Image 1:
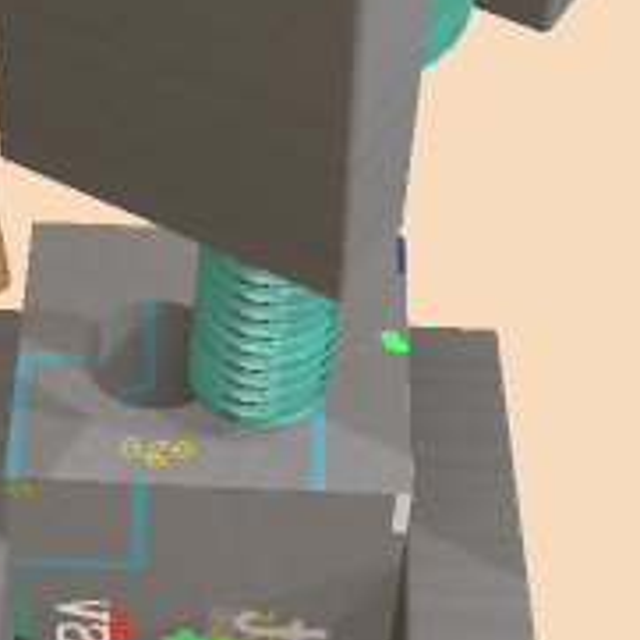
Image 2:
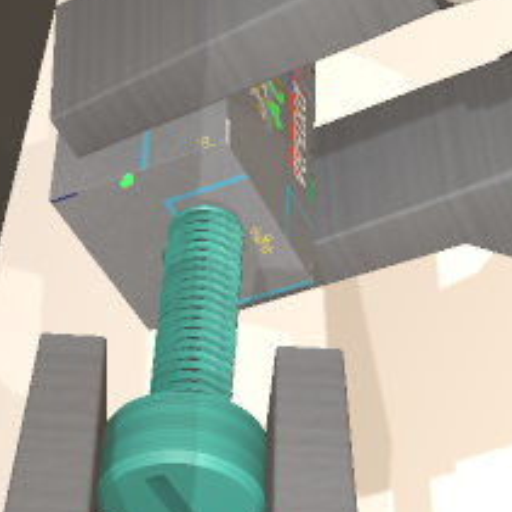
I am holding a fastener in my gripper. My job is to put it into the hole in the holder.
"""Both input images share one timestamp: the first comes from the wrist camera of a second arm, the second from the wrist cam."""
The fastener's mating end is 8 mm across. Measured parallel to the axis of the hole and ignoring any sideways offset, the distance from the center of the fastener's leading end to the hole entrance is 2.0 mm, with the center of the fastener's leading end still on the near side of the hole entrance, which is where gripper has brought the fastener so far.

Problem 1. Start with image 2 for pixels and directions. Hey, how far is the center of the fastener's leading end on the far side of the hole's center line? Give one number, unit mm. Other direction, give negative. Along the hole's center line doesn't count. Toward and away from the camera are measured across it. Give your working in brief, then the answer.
Image 2: leading end at (206, 231), hole at (201, 261)
Image 1: leading end at (257, 378), hole at (156, 354)
Let g be the gap along the axis, d the offset away from image 2's camera, and s the offset to the right in image 2
s ≈ 0.3 mm
In image 2 it looks -3.0 mm out along the axis: 0.74 g + 0.67 d = -3.0
In image 1 it looks 5.7 mm across the axis (right is positive): -0.87 d - 0.5 s = 5.7
Solving: g = 2.0 mm, d = -6.7 mm
Answer: -6.7
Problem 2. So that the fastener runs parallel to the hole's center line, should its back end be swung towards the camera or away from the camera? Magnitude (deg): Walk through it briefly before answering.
Leading end at (206, 231)
30 mm back along its center line: (183, 467)
If it were straight, that would be at (192, 474)
The difference has a component of 6.7 px towards the camera
At about 6.32 px/mm, that's 6.7 / 6.32 = 1.1 mm
Its back end leans asin(1.1 / 30) = 2° that way, so its leading end points away from the camera
Answer: away, 2°
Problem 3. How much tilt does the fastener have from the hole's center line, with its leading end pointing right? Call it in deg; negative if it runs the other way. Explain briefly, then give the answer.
Leading end at (206, 231)
30 mm back along its center line: (183, 467)
If it were straight, that would be at (192, 474)
The difference has a component of 9.3 px left
At about 11.01 px/mm, that's 9.3 / 11.01 = 0.8 mm
Its back end leans asin(0.8 / 30) = 2° that way, so its leading end points right
Answer: 2
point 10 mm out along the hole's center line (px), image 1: (158, 228)
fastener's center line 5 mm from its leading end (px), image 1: (265, 316)
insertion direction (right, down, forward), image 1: [0.01, 0.62, 0.78]
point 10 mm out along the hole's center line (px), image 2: (197, 334)
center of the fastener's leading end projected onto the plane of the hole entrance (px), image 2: (207, 216)
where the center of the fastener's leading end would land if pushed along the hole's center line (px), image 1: (255, 403)
